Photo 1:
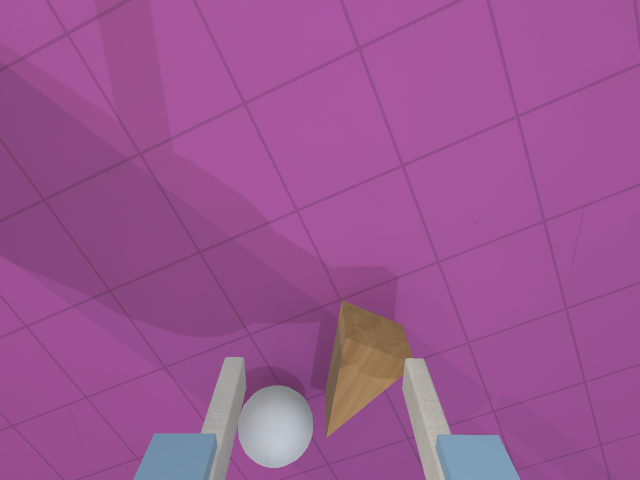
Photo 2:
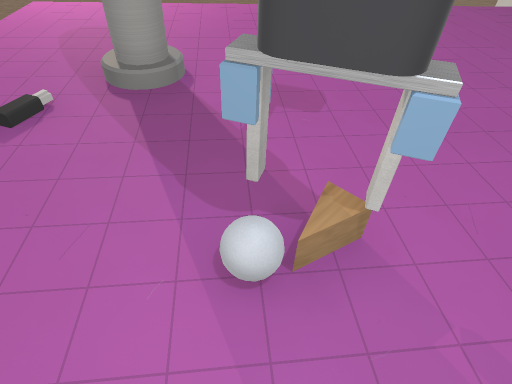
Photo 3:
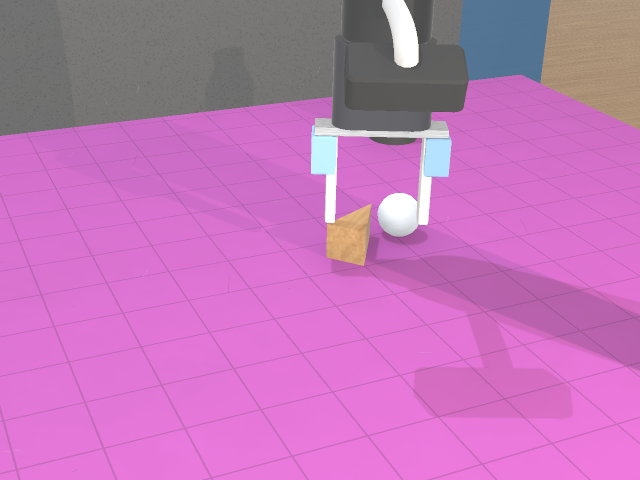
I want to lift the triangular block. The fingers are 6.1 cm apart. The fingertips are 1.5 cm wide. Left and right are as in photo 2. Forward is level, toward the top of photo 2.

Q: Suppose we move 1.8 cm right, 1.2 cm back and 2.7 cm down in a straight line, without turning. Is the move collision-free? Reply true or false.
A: false
